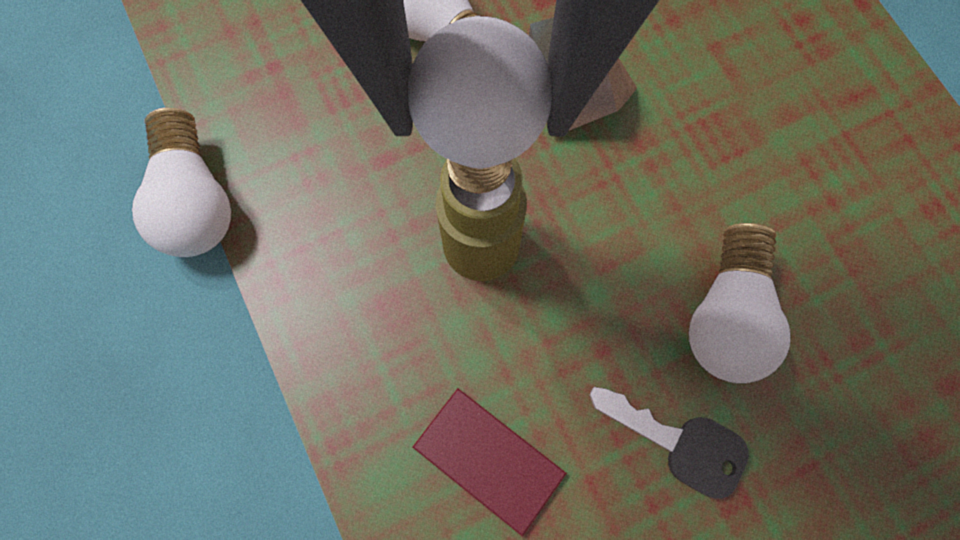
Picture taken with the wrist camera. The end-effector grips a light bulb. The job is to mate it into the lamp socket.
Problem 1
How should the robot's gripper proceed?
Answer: It's lined up and straight, so push it straight in.

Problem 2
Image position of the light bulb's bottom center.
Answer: (479,165)

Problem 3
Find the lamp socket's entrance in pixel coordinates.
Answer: (481,179)

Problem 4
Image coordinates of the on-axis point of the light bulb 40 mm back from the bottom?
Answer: (479,60)

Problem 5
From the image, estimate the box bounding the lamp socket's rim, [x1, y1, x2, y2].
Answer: [448, 148, 514, 210]

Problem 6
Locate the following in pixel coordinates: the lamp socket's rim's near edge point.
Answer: (481,210)

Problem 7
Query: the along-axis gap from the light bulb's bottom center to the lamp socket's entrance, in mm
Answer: 7 mm

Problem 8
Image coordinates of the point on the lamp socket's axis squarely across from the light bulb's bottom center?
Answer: (481,166)

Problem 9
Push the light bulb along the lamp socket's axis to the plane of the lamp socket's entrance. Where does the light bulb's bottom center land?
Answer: (479,178)
